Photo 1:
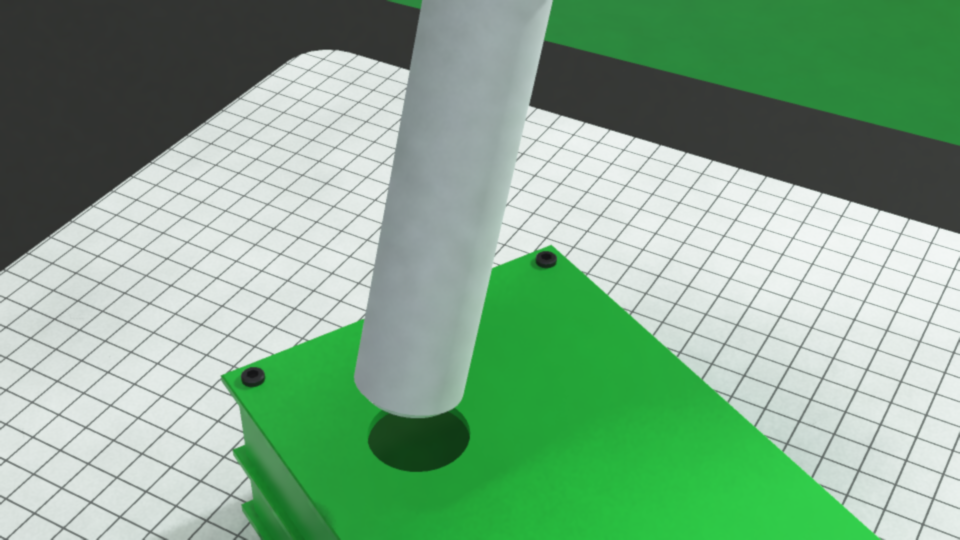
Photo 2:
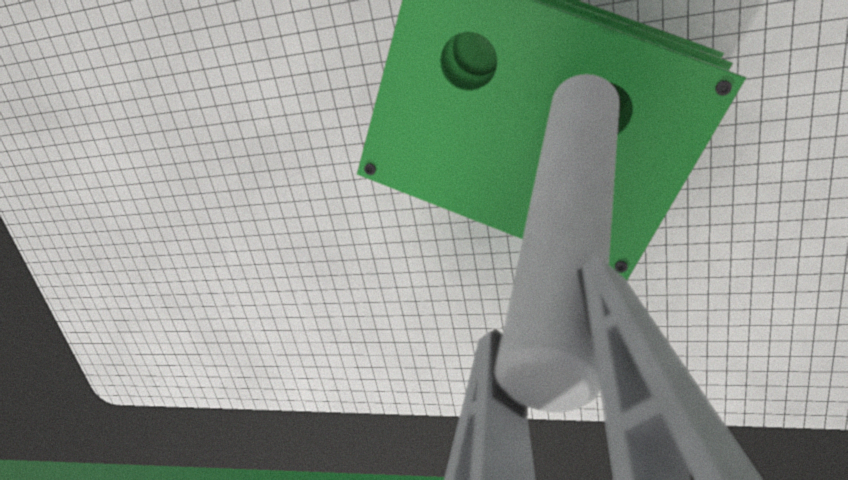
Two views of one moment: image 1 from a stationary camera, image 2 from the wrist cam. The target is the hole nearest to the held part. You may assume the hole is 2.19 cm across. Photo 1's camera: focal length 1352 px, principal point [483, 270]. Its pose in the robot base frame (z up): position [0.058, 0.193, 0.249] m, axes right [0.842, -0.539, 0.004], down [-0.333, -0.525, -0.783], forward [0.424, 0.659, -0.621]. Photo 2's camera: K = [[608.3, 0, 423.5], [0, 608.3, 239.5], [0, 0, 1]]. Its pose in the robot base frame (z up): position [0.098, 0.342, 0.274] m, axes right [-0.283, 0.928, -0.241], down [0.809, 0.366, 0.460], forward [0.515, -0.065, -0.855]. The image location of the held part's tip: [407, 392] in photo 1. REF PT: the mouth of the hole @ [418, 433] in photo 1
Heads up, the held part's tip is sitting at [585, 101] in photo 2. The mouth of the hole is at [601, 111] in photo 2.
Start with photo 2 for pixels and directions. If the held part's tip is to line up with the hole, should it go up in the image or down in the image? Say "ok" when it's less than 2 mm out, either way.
Down
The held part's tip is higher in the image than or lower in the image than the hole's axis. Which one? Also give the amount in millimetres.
9.8 mm higher
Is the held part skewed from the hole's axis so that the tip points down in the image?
No
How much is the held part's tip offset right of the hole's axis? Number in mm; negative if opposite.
-6.8
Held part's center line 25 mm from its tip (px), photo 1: [429, 280]
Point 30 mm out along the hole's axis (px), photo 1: [414, 326]
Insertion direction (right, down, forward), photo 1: [0.00, 0.78, 0.62]
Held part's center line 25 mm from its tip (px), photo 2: [579, 143]
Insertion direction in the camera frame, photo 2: [0.24, -0.46, 0.85]
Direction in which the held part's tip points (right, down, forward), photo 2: [0.26, -0.68, 0.69]
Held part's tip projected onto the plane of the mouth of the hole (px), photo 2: [586, 84]
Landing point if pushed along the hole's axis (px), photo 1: [410, 475]
